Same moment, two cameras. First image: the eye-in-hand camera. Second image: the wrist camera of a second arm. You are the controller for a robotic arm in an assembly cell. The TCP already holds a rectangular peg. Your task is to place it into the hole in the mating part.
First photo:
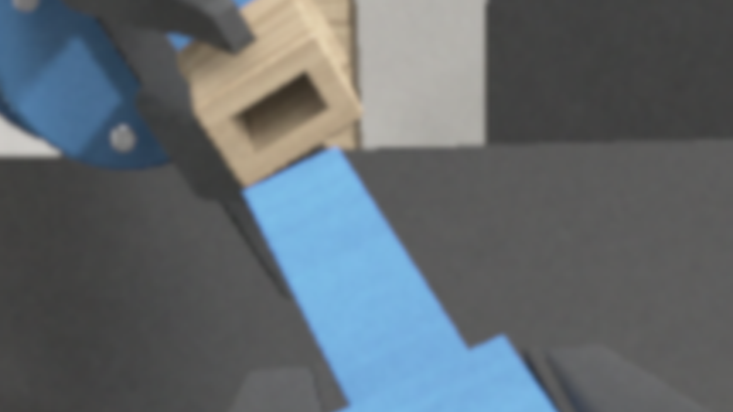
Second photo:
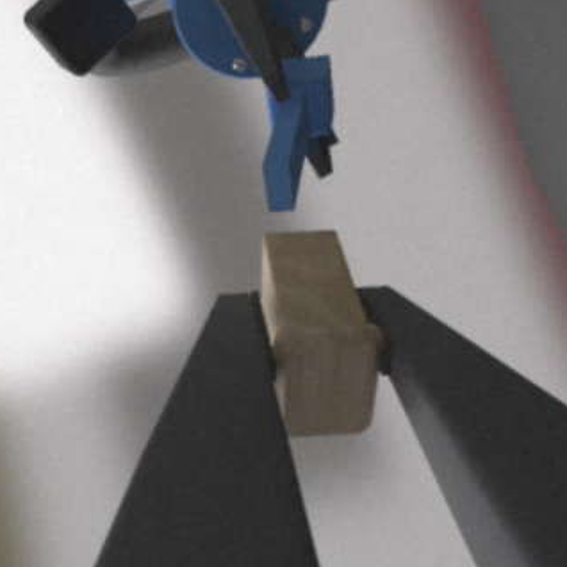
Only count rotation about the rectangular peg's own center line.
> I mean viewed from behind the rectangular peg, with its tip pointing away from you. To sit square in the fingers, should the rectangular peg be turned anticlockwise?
no
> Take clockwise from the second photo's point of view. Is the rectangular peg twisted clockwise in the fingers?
yes
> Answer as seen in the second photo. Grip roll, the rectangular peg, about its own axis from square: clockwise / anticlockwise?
clockwise
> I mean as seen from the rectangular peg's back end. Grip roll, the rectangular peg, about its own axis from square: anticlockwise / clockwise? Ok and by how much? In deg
19.1° anticlockwise
